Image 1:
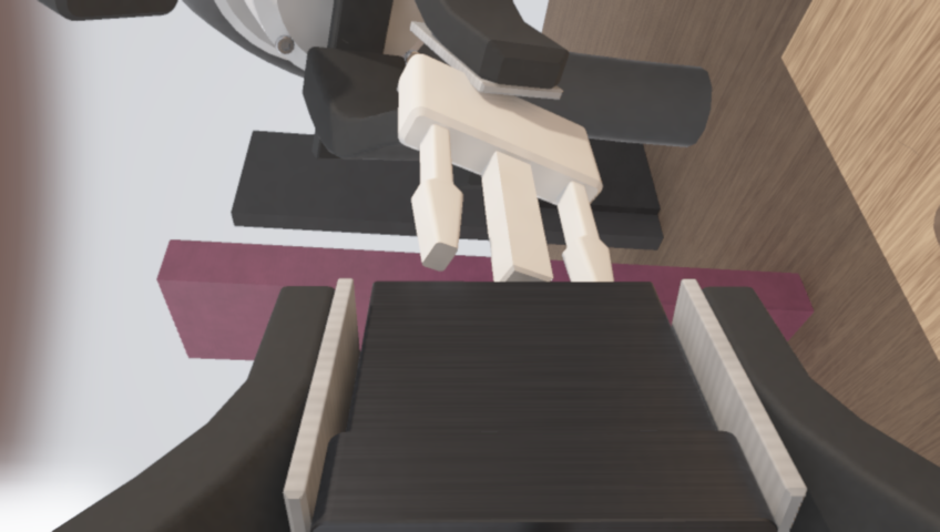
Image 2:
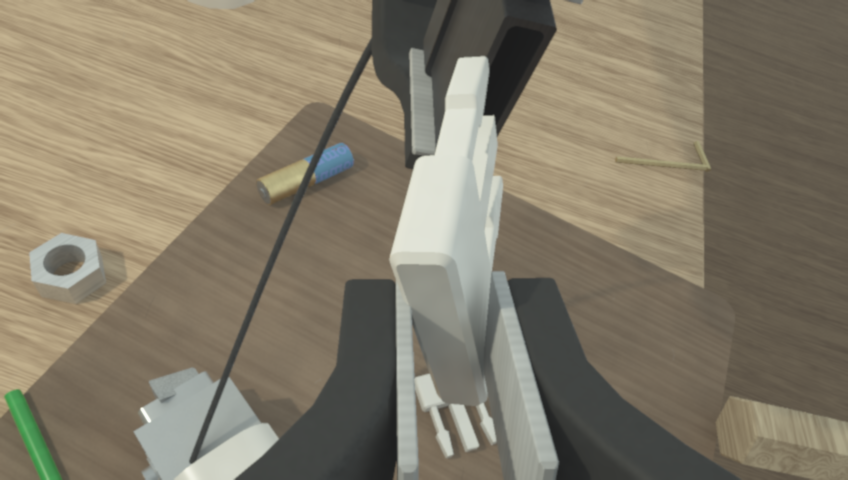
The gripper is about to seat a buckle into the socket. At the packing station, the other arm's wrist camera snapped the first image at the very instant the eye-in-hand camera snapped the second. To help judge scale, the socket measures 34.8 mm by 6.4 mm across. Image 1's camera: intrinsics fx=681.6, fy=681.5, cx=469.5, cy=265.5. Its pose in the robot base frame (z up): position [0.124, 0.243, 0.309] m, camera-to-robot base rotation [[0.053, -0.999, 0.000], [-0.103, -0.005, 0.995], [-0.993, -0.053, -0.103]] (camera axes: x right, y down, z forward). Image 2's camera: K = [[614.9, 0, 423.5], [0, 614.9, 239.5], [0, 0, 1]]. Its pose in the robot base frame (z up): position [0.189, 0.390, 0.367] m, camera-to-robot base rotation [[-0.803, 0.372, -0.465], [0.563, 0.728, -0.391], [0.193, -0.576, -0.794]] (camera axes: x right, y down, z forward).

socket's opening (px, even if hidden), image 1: [512, 309]
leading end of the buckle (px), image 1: [524, 285]
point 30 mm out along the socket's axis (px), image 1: [499, 206]
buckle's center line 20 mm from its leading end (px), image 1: [509, 193]
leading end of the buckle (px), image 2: [482, 129]
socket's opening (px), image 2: [489, 105]
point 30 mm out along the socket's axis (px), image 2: [506, 242]
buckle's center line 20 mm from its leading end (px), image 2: [468, 209]
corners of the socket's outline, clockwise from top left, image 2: [510, 24], [546, 32], [473, 167], [444, 162]
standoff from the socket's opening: 4 mm
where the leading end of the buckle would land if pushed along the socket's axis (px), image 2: [480, 111]
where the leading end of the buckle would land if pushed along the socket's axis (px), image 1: [527, 303]

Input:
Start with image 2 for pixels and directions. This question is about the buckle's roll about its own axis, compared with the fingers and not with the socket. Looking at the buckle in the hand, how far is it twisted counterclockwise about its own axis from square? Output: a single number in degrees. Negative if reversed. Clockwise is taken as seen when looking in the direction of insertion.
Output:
+13

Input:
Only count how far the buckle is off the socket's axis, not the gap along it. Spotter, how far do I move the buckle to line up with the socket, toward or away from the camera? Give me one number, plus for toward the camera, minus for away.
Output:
+1 mm

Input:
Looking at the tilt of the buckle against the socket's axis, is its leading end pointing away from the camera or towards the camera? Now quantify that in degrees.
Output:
8 degrees away

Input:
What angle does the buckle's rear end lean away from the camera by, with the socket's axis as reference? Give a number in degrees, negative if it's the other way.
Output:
-8

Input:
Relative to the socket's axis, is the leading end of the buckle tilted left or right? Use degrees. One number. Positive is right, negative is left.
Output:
+11

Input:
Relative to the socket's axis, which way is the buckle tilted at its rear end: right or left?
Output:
left

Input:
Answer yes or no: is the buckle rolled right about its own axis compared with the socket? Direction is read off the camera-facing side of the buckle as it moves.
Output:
no

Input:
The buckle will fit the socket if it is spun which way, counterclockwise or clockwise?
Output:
clockwise

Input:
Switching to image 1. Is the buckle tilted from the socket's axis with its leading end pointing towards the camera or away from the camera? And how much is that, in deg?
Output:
13 degrees away
